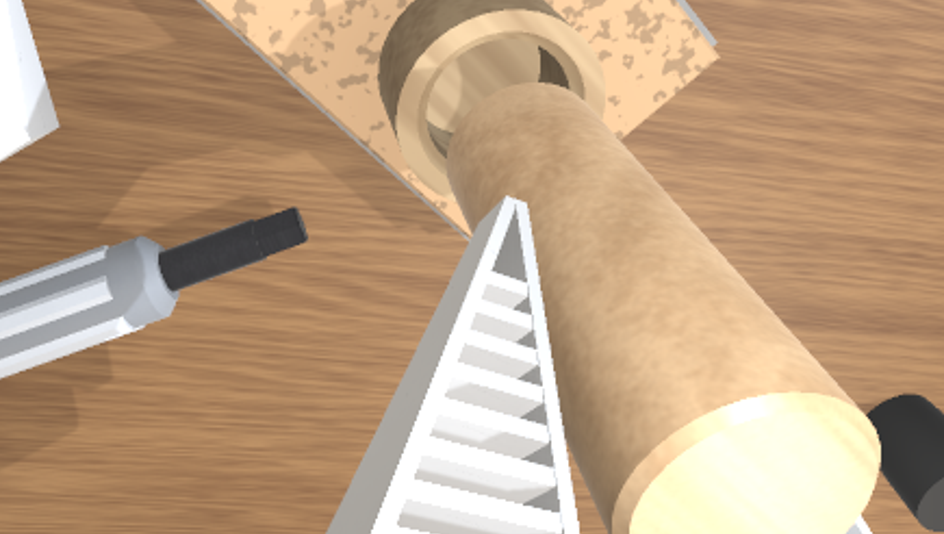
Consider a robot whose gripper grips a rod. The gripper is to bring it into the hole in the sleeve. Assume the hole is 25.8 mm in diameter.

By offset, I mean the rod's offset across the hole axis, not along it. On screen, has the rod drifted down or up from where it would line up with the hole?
Down
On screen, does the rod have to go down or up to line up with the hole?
Up
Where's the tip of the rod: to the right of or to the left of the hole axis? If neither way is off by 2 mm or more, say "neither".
neither
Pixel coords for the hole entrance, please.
(502, 114)
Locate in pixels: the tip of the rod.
(521, 152)
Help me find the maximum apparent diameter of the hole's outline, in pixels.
151 px
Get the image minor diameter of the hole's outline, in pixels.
129 px
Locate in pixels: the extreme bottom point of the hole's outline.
(496, 179)
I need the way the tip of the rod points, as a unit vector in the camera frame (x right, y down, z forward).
[-0.13, -0.48, 0.87]
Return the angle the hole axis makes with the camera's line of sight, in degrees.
30°
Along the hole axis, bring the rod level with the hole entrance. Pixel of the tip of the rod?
(500, 120)
